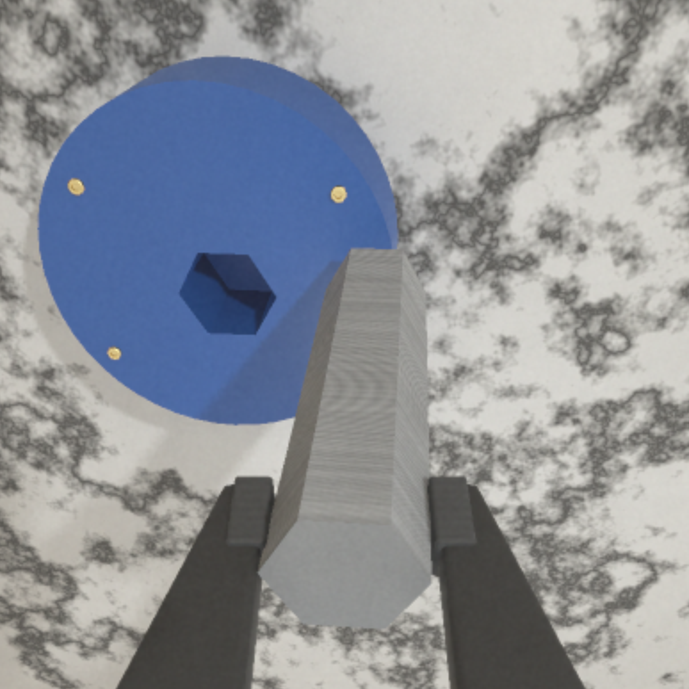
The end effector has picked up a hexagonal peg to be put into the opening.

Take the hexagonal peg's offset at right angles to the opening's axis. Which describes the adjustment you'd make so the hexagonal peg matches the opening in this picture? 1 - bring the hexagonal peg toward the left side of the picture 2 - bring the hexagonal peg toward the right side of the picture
1
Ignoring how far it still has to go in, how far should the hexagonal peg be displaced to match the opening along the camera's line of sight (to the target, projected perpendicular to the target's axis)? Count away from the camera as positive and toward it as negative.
+20.8 mm
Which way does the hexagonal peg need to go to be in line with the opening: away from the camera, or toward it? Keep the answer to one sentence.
It needs to go away from the camera.
